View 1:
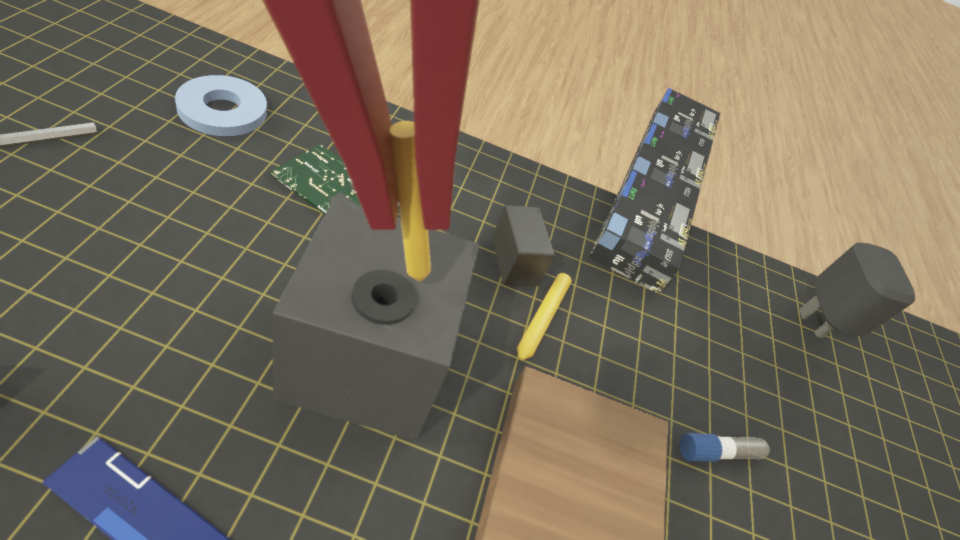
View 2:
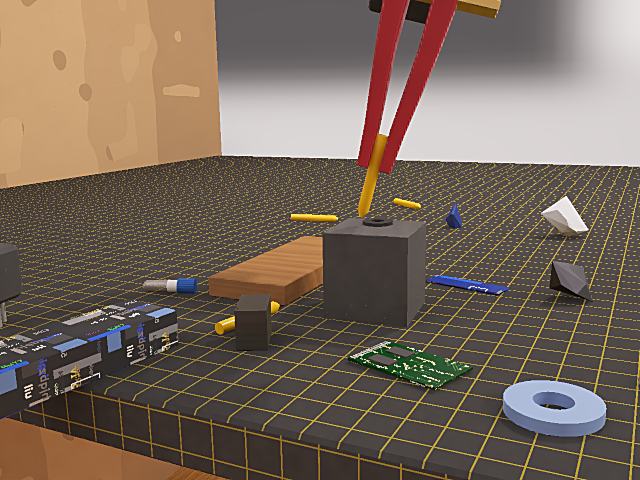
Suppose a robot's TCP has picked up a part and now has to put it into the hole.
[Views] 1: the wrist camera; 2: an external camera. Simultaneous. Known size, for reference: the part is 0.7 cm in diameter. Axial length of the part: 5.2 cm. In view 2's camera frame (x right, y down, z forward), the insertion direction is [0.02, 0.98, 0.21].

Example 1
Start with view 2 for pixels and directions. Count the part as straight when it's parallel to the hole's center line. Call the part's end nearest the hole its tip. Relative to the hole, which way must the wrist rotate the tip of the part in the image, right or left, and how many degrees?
Right, 14 degrees
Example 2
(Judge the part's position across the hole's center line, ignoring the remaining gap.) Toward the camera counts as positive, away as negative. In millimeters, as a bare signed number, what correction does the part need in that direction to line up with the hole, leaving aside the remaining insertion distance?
-4.4
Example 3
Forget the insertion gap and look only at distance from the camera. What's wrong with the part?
Too close to the camera.
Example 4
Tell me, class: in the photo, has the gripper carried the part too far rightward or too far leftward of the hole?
It has carried it too far leftward.
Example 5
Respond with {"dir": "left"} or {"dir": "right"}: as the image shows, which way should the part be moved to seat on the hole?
{"dir": "right"}
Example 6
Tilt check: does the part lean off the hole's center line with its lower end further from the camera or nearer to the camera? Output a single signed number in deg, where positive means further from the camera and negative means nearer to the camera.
5
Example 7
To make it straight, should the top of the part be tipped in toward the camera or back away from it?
It should be tipped 5 degrees back away from the camera.
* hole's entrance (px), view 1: (384, 294)
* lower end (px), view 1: (419, 279)
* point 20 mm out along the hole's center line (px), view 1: (395, 250)
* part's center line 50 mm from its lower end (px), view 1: (405, 136)
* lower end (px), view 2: (361, 217)
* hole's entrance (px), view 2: (377, 220)
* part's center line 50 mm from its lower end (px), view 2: (381, 138)
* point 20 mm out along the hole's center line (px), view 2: (377, 188)
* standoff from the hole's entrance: 3.2 mm
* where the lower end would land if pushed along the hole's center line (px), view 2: (361, 222)
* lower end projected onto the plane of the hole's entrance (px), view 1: (417, 285)
